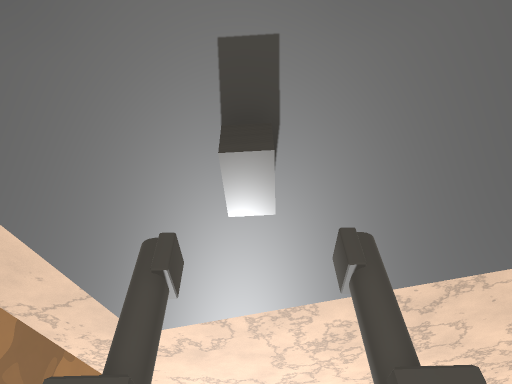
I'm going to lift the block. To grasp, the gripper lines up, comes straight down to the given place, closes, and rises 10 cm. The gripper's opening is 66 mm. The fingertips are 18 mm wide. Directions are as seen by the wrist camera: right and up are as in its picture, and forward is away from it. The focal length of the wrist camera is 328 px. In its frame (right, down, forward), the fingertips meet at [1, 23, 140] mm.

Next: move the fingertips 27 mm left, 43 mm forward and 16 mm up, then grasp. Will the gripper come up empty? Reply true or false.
true
